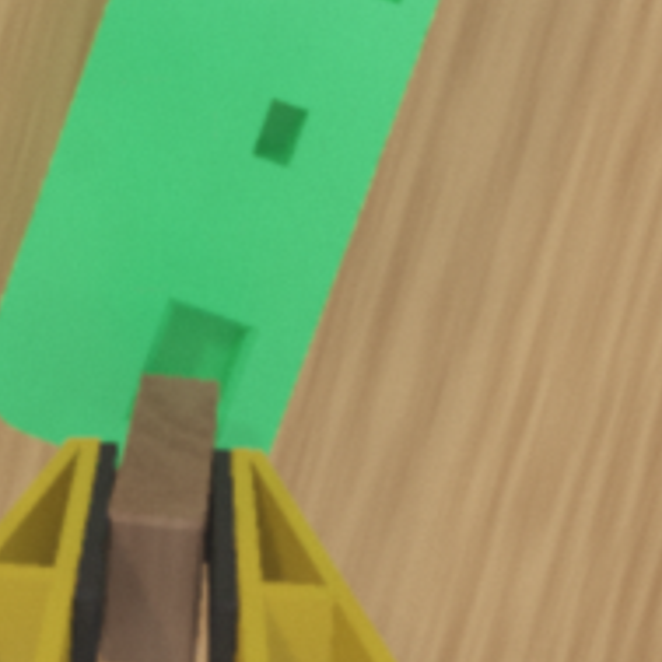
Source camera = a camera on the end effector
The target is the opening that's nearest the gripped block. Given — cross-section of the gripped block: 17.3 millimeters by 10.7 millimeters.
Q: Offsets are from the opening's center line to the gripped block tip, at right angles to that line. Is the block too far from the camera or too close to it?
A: Too far from the camera, by 3.3 mm.

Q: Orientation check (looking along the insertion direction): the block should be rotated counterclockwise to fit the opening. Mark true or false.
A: False

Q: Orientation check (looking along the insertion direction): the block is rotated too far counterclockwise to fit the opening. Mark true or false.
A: True

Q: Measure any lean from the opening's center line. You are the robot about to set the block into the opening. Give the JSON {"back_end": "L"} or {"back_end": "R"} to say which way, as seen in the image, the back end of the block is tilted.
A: {"back_end": "L"}

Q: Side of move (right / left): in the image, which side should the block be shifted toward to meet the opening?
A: Right
